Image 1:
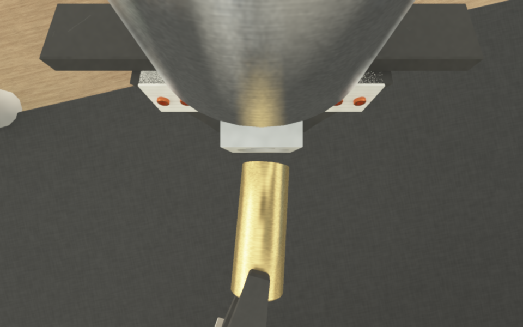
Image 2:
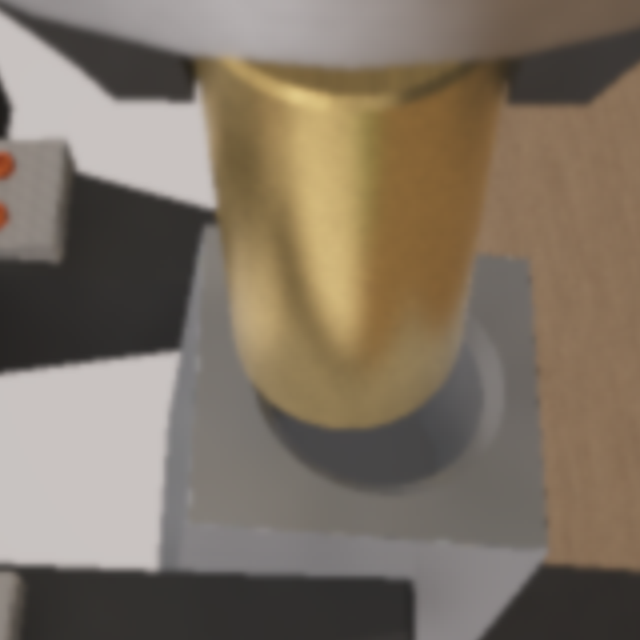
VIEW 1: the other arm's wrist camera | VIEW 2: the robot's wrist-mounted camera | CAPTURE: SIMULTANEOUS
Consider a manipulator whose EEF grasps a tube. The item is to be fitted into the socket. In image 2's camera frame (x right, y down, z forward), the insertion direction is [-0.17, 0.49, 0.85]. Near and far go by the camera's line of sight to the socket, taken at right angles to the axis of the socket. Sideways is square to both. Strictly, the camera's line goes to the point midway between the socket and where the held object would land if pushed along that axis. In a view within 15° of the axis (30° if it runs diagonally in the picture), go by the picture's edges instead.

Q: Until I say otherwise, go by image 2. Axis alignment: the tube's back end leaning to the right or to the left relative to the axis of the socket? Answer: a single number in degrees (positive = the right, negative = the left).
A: -8
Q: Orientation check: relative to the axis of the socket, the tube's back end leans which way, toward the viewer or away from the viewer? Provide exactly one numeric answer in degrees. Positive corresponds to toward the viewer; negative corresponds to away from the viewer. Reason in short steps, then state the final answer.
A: Tip at (348, 322)
30 mm back along its center line: (349, 184)
If it were straight, that would be at (405, 168)
The difference has a component of 32.7 px toward the viewer
At about 8.42 px/mm, that's 32.7 / 8.42 = 3.9 mm
Its back end leans asin(3.9 / 30) = 7° that way, so its tip points away from the viewer
Final answer: 7
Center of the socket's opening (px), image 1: (262, 150)
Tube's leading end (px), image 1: (265, 166)
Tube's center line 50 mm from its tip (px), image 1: (258, 263)
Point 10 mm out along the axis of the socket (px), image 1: (262, 167)
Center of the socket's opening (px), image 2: (379, 376)
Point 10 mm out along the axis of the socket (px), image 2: (397, 335)
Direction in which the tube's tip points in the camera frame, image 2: [0.01, 0.44, 0.90]
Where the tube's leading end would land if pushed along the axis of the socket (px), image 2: (333, 360)
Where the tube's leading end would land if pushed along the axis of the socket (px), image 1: (265, 149)
